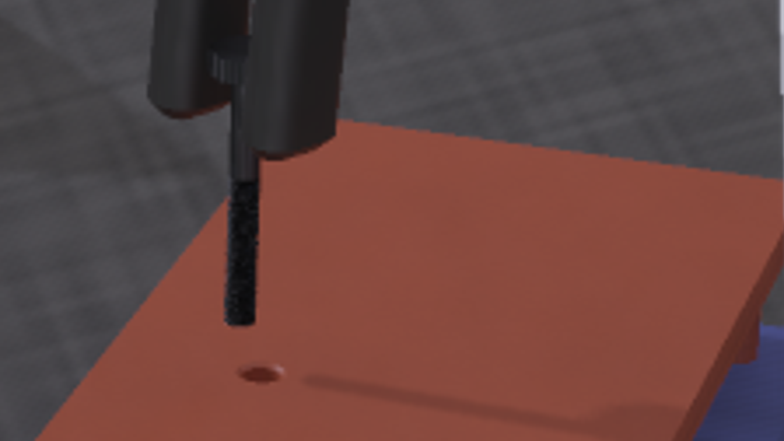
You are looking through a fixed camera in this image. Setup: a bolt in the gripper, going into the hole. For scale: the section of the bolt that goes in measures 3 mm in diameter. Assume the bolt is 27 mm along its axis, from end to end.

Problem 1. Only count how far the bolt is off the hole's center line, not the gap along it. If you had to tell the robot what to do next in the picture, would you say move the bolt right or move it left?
I'd say move it right.
